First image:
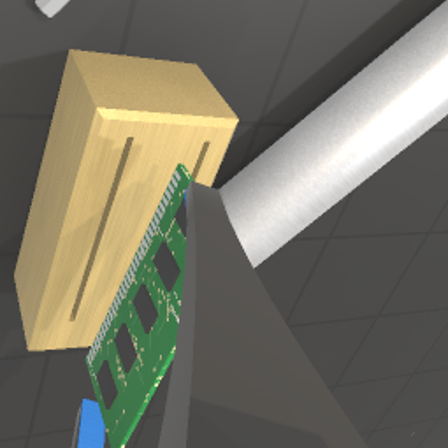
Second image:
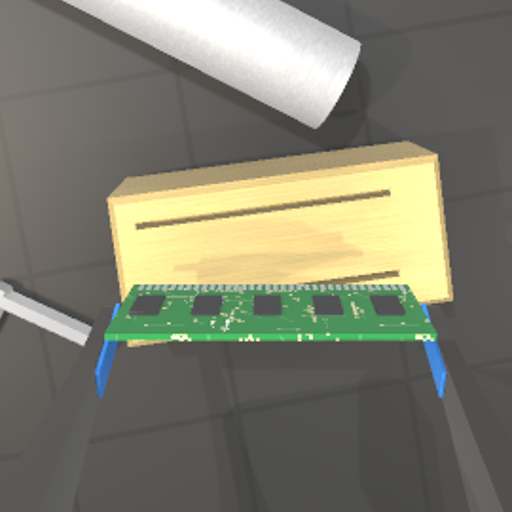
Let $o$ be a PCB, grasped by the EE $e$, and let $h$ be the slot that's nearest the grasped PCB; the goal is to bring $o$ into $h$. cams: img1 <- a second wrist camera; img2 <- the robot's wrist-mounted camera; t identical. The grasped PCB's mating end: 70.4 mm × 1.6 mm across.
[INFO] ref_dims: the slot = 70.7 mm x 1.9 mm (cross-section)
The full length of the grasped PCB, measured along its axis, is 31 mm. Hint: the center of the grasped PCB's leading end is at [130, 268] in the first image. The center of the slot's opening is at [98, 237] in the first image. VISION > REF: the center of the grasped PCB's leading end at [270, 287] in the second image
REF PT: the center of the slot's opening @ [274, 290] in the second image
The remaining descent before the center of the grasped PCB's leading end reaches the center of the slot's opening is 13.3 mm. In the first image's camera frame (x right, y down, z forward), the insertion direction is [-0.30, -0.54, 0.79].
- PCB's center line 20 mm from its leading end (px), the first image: [154, 324]
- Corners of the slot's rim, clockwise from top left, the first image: [126, 140], [133, 140], [75, 318], [69, 319]
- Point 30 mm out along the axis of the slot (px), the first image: [127, 321]
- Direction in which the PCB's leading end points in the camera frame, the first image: [-0.31, -0.49, 0.81]
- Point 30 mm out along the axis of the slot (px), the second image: [281, 334]
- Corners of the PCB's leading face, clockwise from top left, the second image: [139, 284], [402, 284], [402, 290], [139, 290]
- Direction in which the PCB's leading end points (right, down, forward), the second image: [0.00, -0.07, 1.00]
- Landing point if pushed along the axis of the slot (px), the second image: [268, 271]
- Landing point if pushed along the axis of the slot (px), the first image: [117, 234]
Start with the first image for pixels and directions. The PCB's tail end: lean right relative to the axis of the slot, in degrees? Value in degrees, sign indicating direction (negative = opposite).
1
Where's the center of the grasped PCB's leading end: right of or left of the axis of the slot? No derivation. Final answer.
Right
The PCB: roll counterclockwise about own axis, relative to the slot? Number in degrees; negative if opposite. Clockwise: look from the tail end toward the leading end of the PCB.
-7
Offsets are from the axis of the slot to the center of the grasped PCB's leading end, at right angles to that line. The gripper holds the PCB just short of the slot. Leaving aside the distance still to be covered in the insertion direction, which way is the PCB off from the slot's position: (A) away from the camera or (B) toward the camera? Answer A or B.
A
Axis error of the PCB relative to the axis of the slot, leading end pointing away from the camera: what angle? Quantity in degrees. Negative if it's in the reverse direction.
3
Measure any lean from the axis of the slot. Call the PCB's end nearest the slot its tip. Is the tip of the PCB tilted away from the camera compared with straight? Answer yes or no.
yes
